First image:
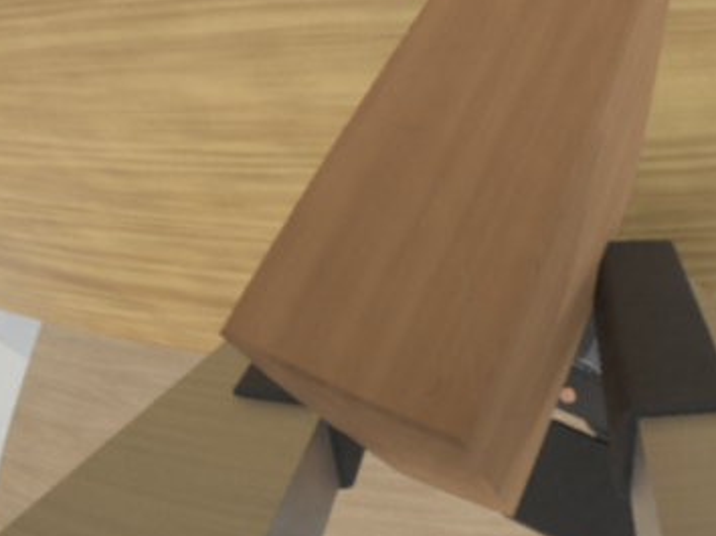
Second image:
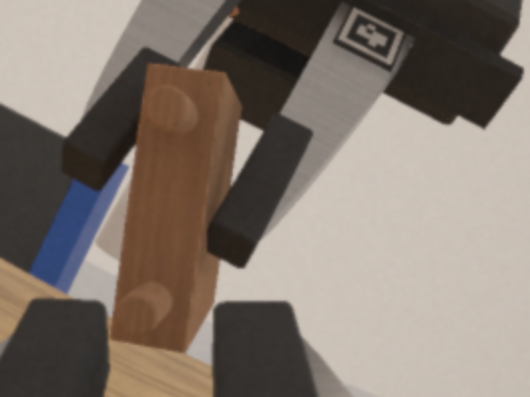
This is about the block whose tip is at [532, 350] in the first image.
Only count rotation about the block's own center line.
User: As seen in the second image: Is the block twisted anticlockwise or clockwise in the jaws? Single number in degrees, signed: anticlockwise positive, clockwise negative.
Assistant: 20
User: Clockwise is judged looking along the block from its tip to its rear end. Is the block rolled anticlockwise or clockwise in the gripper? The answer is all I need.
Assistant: anticlockwise
